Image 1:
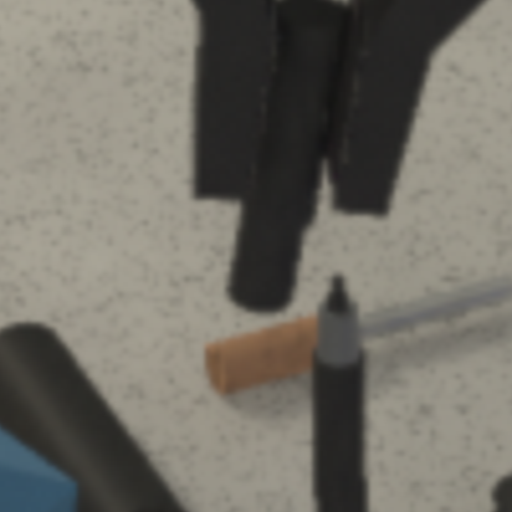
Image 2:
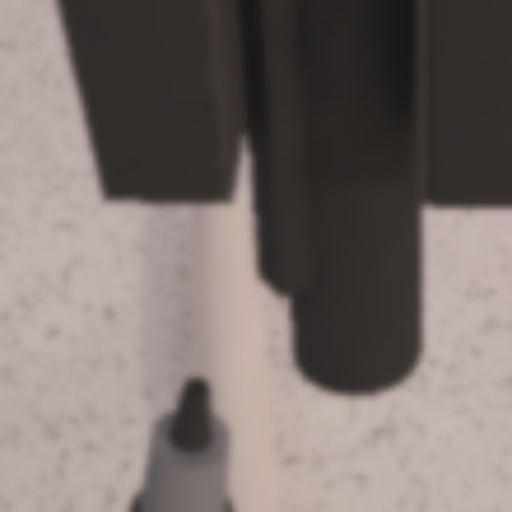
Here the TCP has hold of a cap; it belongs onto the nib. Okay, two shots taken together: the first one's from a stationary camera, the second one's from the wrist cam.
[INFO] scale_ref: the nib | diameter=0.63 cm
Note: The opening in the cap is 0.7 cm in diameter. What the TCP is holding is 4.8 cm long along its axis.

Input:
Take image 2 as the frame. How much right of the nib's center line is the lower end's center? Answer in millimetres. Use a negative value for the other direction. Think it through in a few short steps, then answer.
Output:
Lower end at (357, 352), nib at (196, 386)
Gap along the axis ≈ 0.8 mm
Pushed straight on, it lands at (355, 360)
Its miss has a component of 153.3 px right
Scale that way ≈ 14.3 px/mm
Offset = 153.3 / 14.3 = 10.7 mm
Final answer: 10.7
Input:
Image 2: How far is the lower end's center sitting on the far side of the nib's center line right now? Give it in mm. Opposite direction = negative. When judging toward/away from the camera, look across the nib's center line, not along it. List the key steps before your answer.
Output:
Image 2: lower end at (357, 352), nib at (196, 386)
Image 1: lower end at (259, 295), nib at (337, 278)
Let g be the gap along the axis, d the offset away from image 2's camera, and s the offset to the right in image 2
s ≈ 10.7 mm
In image 2 it looks 3.4 mm out along the axis: 0.69 g + 0.72 d - 0.05 s = 3.4
In image 1 it looks -2.1 mm out along the axis: 0.8 g - 0.6 d = -2.1
Solving: g = 0.9 mm, d = 4.6 mm
Final answer: 4.6
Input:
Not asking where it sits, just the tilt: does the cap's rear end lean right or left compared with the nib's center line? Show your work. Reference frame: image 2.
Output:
Lower end at (357, 352)
20 mm back along its center line: (350, 128)
If it were straight, that would be at (399, 133)
The difference has a component of 49.2 px left
At about 15.56 px/mm, that's 49.2 / 15.56 = 3.2 mm
Its rear end leans asin(3.2 / 20) = 9° that way, so its lower end points right
Final answer: left
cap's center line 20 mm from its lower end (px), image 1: (280, 177)
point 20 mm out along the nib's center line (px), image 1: (336, 160)
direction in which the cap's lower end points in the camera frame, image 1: [-0.17, 0.83, 0.53]
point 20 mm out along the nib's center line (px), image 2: (222, 163)
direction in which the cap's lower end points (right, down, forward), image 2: [-0.01, 0.79, 0.61]
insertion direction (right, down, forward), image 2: [-0.17, 0.78, 0.61]
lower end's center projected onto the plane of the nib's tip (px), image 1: (259, 299)
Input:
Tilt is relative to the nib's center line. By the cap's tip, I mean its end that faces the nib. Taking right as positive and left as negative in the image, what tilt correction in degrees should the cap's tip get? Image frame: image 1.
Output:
9°
